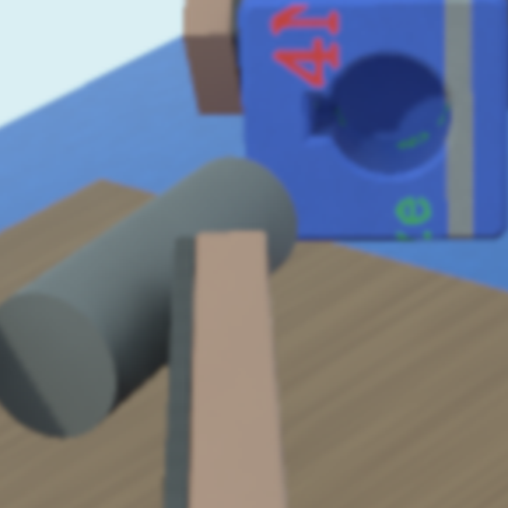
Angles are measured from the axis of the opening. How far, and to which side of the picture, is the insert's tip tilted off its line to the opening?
18.9° to the right

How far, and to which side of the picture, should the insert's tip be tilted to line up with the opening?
18.9° to the left

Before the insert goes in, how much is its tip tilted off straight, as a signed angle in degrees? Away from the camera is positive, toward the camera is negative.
-3.9°

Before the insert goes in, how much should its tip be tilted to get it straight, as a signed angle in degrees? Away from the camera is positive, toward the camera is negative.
+3.9°

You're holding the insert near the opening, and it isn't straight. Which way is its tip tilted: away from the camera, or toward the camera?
toward

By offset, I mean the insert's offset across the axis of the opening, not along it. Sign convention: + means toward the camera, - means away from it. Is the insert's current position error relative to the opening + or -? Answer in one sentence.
The error is -.

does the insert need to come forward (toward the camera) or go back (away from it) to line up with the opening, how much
forward, 4.0 mm

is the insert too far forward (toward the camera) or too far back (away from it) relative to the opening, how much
too far back, 4.0 mm

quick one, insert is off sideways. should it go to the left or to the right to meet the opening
to the right

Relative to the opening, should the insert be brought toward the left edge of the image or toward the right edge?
It should be brought toward the right edge.

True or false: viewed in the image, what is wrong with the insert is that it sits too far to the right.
False
